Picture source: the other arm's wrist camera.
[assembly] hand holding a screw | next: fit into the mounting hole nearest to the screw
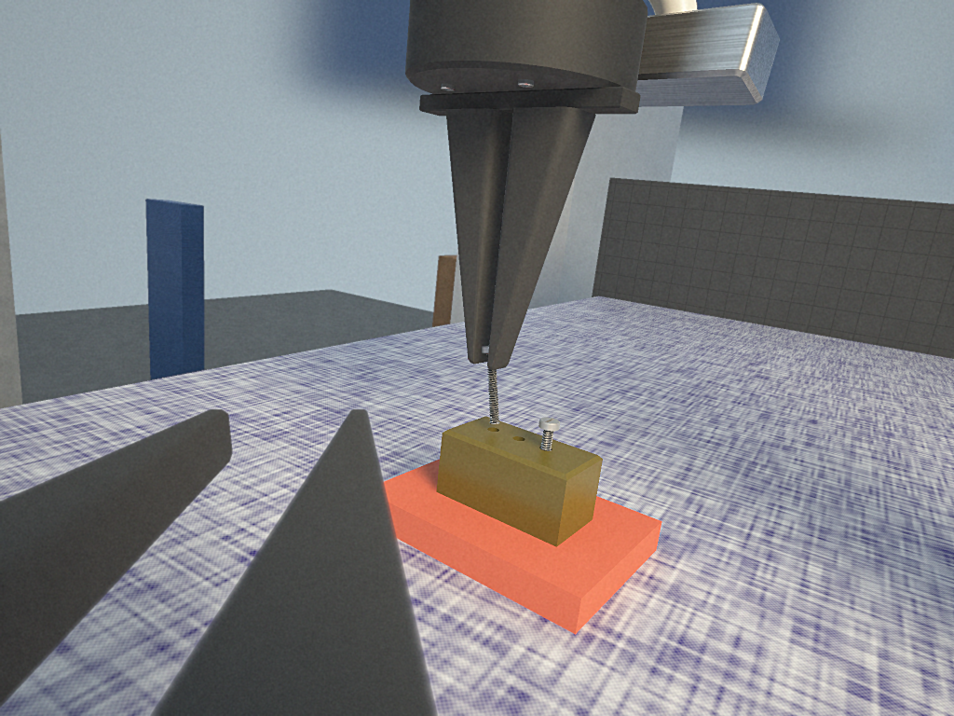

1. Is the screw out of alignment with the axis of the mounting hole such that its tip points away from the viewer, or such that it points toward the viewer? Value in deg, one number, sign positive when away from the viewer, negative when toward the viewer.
-10
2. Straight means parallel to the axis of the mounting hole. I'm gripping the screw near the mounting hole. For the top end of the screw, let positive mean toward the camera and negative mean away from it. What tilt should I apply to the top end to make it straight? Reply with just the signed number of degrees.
10
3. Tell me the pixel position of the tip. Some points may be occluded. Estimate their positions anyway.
[494, 423]
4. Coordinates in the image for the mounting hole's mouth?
[493, 429]
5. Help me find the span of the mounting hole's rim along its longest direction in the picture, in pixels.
12
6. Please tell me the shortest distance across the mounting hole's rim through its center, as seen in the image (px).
4
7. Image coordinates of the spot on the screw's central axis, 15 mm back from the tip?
[492, 385]
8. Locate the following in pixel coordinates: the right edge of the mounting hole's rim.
[499, 430]
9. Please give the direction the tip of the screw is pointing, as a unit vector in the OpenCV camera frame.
[0.05, 1.00, 0.07]
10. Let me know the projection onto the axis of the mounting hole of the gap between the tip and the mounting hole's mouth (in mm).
2.9
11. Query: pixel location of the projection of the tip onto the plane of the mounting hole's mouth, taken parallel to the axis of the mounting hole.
[493, 430]
